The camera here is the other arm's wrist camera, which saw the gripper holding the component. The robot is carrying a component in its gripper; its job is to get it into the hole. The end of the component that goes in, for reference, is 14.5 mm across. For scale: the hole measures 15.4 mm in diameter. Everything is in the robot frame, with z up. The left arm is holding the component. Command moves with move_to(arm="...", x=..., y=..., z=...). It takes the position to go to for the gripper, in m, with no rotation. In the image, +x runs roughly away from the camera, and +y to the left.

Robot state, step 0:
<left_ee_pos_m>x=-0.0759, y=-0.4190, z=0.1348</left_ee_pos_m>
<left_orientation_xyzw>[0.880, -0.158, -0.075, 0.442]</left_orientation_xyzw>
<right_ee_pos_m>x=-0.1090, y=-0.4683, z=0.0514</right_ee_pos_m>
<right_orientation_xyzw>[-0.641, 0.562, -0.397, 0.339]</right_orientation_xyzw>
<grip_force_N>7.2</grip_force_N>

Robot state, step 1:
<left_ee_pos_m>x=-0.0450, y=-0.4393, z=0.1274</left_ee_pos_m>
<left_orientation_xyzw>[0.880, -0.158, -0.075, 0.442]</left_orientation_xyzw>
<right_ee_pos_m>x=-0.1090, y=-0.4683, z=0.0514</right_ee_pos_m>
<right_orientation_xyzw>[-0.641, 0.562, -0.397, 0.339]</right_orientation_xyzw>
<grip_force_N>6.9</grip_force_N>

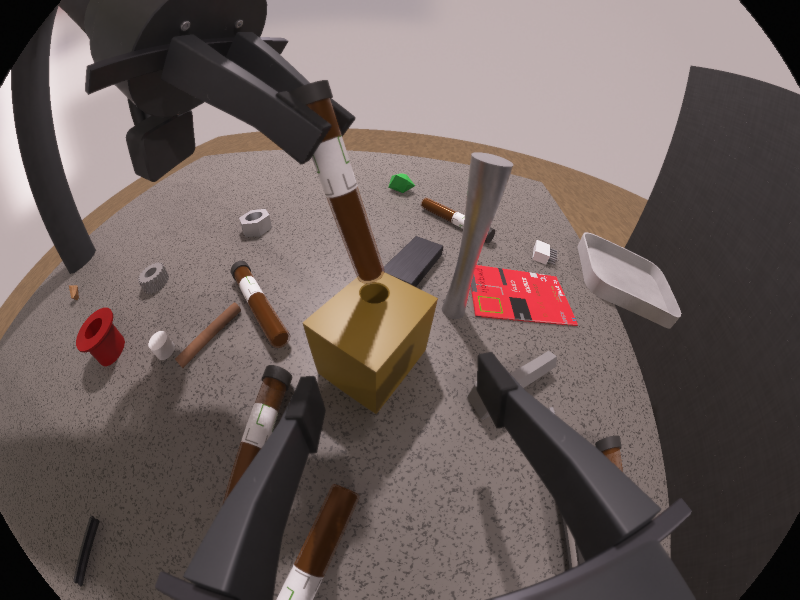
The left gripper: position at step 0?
x=-0.0759, y=-0.4190, z=0.1348
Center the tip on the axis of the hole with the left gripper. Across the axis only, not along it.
move_to(arm="left", x=-0.0458, y=-0.4408, z=0.1274)
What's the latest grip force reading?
6.9 N
